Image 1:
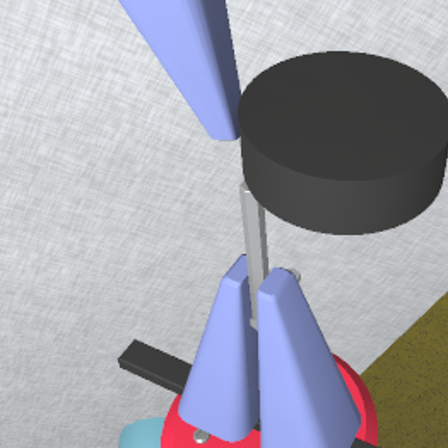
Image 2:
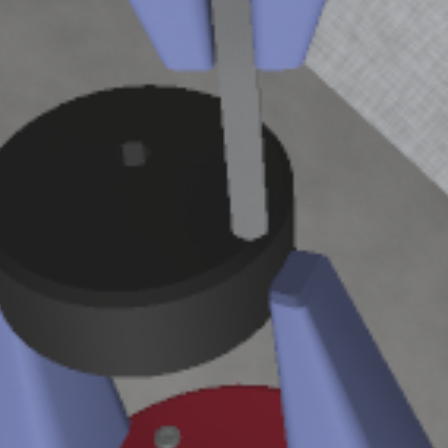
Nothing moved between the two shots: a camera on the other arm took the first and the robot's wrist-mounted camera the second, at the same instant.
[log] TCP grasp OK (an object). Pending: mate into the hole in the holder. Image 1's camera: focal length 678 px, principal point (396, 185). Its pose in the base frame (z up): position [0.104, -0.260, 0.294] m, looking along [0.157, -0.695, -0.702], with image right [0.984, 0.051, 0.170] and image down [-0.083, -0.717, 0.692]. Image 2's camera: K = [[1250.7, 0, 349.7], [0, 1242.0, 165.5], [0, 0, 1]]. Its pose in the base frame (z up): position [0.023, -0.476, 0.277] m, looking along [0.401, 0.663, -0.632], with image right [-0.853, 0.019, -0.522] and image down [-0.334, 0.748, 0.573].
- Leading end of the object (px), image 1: (250, 184)
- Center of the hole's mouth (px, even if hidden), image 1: (358, 155)
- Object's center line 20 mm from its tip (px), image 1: (256, 246)
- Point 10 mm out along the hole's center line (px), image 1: (355, 187)
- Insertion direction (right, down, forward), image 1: [0.09, -0.73, -0.68]
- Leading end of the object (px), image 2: (250, 228)
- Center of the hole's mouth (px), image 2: (132, 154)
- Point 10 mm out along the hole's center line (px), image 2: (124, 100)
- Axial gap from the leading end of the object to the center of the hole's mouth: 2.7 mm
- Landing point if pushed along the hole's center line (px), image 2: (251, 242)
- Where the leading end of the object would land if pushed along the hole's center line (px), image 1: (250, 175)

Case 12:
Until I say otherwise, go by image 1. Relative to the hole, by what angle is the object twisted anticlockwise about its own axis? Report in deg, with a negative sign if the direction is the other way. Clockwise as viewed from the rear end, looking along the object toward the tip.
23

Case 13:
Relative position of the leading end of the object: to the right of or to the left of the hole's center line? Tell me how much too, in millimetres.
23.4 mm left

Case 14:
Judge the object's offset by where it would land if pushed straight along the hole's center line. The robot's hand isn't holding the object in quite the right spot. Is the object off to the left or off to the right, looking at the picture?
It's off to the left.

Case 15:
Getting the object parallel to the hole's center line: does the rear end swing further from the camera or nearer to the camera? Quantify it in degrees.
0°

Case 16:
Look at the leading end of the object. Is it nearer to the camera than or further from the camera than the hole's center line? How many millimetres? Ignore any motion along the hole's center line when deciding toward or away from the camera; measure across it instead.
6.8 mm nearer

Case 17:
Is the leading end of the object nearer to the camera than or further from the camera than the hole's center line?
Nearer

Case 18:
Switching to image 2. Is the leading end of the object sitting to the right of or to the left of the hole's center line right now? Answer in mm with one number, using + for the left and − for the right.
-14.6

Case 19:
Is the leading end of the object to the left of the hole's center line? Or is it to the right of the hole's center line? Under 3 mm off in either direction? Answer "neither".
Right

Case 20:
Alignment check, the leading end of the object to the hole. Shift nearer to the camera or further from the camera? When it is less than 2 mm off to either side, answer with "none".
Further
